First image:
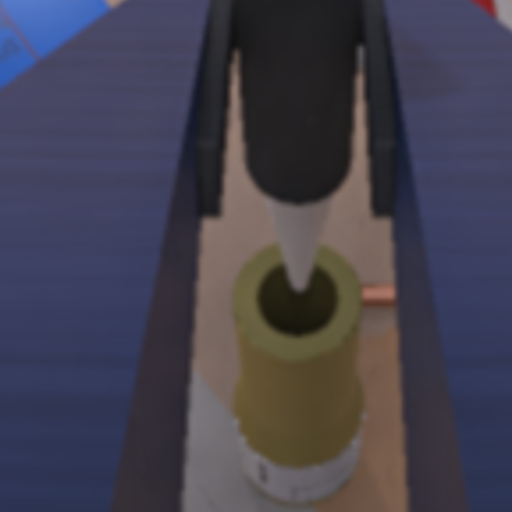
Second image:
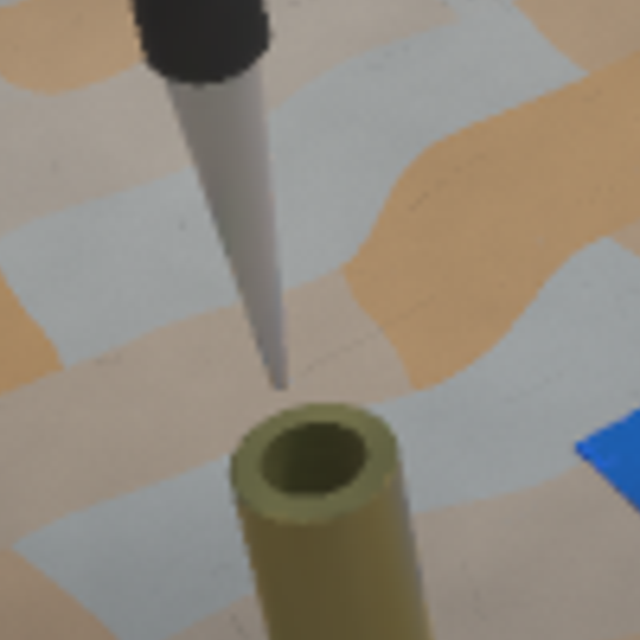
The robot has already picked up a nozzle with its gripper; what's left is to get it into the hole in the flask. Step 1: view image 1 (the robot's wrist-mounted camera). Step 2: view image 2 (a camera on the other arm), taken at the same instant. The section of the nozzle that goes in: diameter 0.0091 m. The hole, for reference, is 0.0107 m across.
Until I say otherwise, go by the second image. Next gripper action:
Shift the nozzle 1.6 mm right. Then slide it straight in.
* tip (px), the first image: (299, 283)
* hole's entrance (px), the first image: (297, 298)
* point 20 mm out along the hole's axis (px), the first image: (297, 245)
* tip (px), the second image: (280, 384)
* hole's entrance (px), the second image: (313, 458)
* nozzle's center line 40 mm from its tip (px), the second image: (208, 48)
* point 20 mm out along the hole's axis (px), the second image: (281, 307)
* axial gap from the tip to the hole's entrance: 10.4 mm
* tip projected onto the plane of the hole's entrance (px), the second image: (297, 461)
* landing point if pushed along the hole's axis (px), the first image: (299, 309)
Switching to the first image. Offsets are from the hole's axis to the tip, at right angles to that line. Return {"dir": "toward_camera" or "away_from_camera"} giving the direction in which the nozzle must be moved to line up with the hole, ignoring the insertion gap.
{"dir": "away_from_camera"}
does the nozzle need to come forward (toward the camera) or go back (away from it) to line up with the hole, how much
back, 1.6 mm
